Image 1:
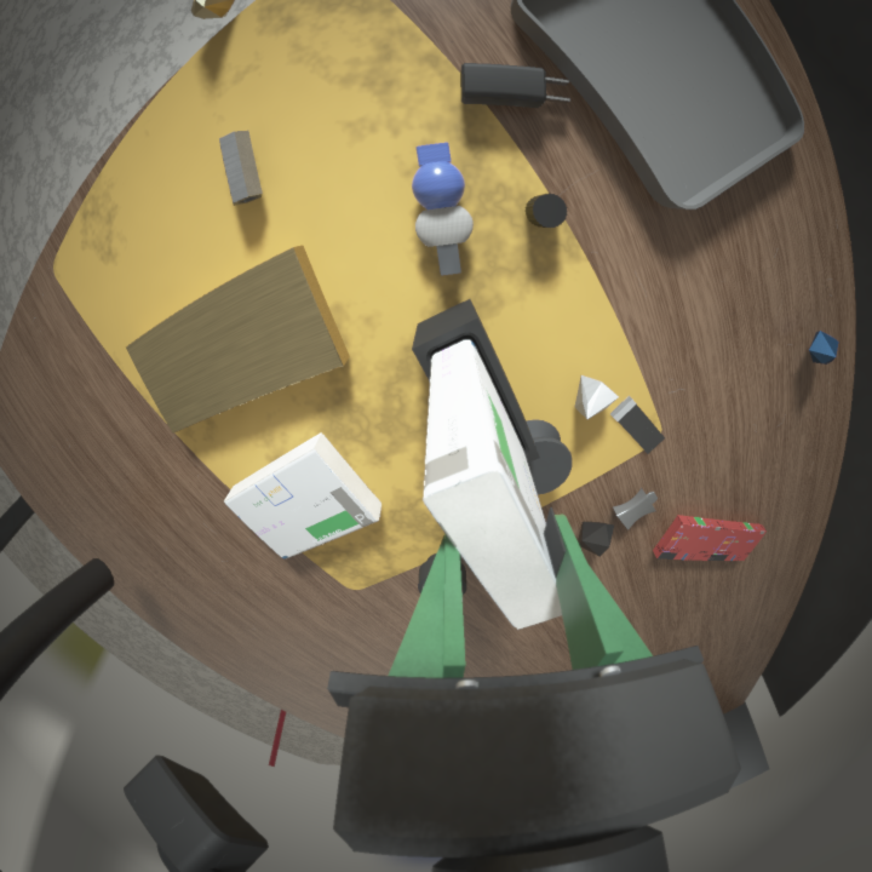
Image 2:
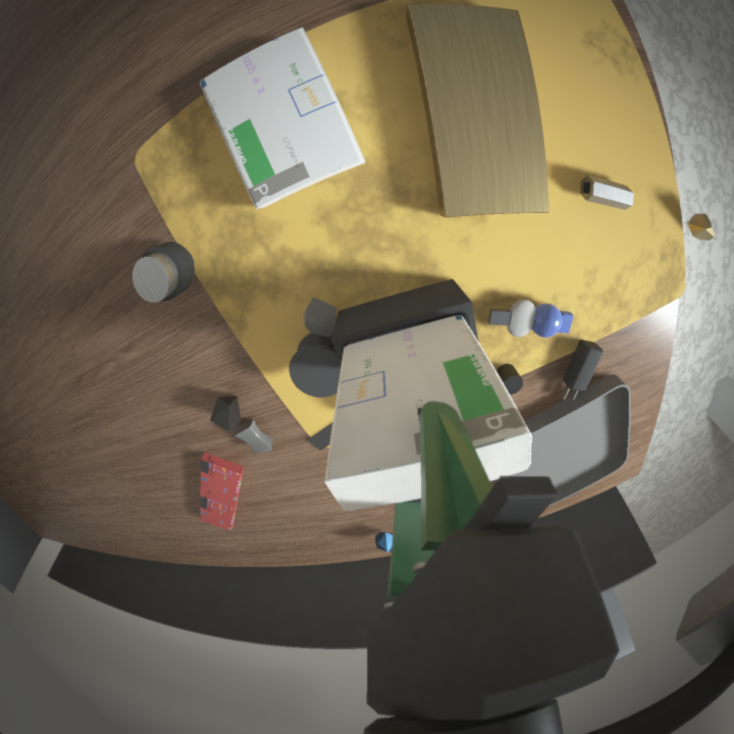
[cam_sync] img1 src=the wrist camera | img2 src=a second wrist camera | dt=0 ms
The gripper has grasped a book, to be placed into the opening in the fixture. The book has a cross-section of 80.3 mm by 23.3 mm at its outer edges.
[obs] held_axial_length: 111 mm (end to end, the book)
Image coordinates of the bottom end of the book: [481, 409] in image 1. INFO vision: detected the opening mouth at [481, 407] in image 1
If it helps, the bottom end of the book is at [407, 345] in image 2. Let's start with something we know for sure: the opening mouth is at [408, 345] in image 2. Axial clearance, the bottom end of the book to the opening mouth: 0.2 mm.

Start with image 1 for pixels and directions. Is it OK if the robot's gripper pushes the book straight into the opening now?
Yes. It's lined up and straight, so slide it straight in.
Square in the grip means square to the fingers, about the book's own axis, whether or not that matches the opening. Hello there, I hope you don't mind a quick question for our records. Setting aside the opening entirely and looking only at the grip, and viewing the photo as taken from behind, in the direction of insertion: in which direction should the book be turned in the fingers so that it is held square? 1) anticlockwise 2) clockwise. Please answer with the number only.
2
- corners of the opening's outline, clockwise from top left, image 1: [426, 354], [471, 333], [528, 454], [489, 470]
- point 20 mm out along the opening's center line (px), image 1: [485, 425]
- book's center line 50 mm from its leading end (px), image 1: [491, 461]
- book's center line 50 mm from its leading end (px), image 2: [415, 388]
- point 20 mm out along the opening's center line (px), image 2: [411, 360]
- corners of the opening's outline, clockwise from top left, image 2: [342, 345], [464, 311], [470, 345], [354, 376]
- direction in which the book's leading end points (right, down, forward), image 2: [0.01, -0.50, 0.87]
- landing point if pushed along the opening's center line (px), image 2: [407, 345]
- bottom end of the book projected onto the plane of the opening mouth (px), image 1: [481, 409]
